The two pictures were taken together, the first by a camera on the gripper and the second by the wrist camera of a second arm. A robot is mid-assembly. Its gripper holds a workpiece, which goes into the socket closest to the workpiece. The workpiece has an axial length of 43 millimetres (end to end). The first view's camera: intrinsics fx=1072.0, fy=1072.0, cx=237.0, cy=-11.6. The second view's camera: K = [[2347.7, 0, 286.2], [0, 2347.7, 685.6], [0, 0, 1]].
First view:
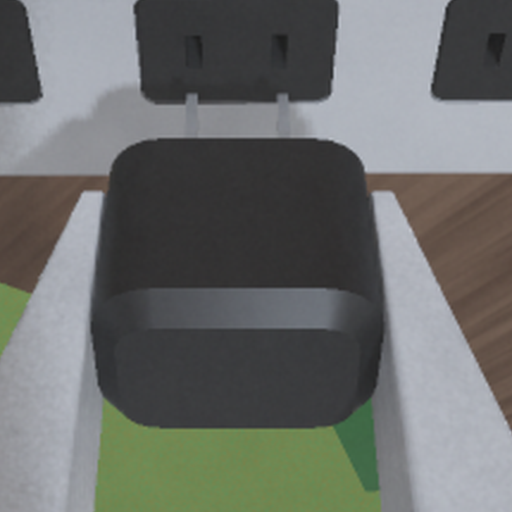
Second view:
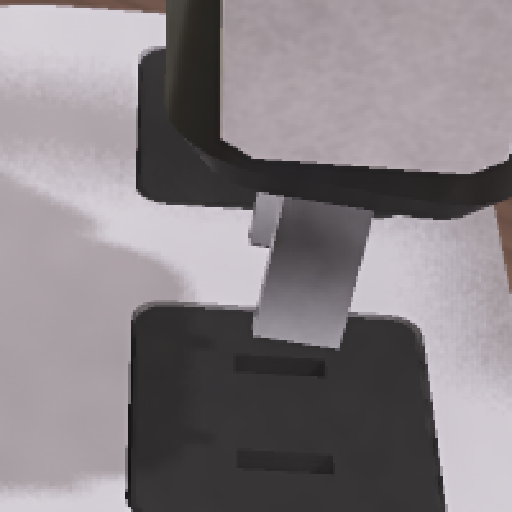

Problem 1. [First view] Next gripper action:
Tilt the workpiece's tail end 6 degrees away from the camera, pivoting on its tip. Then slide it straight in.
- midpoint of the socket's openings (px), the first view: [236, 52]
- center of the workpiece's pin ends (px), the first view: [237, 108]
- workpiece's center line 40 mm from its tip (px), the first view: [237, 357]
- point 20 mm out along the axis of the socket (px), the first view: [237, 159]
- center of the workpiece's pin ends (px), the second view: [291, 293]
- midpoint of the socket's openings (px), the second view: [282, 412]
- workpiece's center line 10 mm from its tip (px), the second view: [319, 174]
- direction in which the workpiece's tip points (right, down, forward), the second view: [-0.20, 0.74, 0.64]
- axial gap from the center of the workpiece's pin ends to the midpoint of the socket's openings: 11 mm
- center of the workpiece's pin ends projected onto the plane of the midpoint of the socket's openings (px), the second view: [278, 412]
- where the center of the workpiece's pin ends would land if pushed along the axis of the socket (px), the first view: [237, 53]
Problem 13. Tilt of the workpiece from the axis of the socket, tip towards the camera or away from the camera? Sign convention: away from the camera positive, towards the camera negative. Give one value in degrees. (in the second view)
-1
